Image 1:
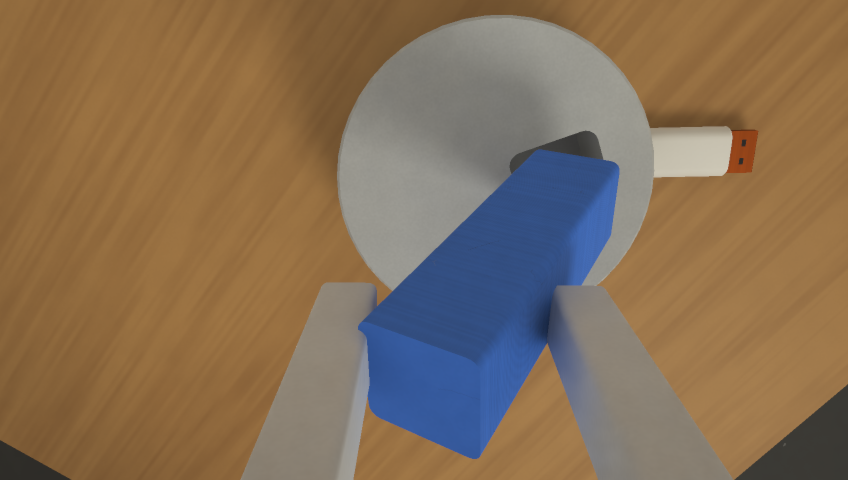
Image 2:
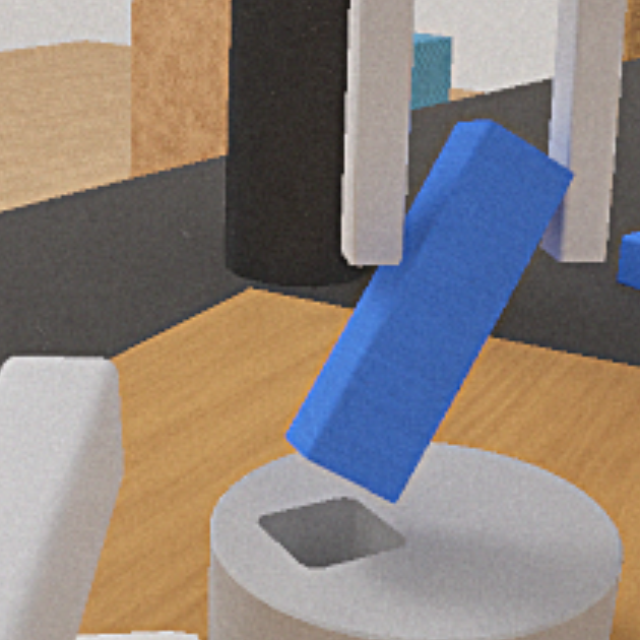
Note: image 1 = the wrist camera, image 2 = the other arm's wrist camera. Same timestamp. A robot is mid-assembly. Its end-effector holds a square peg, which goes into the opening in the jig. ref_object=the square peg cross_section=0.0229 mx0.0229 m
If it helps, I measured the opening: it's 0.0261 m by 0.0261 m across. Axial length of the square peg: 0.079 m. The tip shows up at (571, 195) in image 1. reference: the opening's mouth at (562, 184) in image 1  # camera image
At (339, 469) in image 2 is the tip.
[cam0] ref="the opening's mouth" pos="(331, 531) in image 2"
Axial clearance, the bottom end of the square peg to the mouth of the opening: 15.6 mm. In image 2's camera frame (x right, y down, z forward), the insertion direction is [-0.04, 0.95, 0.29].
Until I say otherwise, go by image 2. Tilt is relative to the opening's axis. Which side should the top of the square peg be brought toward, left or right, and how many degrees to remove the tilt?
Left, 26°
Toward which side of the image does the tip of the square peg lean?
Left
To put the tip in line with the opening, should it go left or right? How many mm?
1.0 mm left
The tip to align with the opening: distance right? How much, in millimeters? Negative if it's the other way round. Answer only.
-1.0
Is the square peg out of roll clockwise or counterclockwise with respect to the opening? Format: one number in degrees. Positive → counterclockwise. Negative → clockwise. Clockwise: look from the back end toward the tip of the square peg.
-20
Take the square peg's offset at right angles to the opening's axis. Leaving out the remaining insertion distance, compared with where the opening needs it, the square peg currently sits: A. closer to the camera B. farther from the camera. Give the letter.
A
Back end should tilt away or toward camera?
toward
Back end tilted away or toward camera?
away
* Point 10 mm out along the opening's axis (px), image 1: (569, 193)
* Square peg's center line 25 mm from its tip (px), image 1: (537, 239)
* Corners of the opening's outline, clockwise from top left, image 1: (506, 157), (594, 126), (617, 210), (531, 238)
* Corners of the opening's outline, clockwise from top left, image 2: (251, 517), (351, 494), (413, 544), (308, 571)
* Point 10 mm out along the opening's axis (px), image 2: (333, 491)
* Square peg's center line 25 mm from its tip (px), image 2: (395, 367)
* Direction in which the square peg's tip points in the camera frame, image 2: [-0.48, 0.87, -0.04]
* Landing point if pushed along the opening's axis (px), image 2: (335, 533)
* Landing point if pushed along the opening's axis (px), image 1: (559, 181)
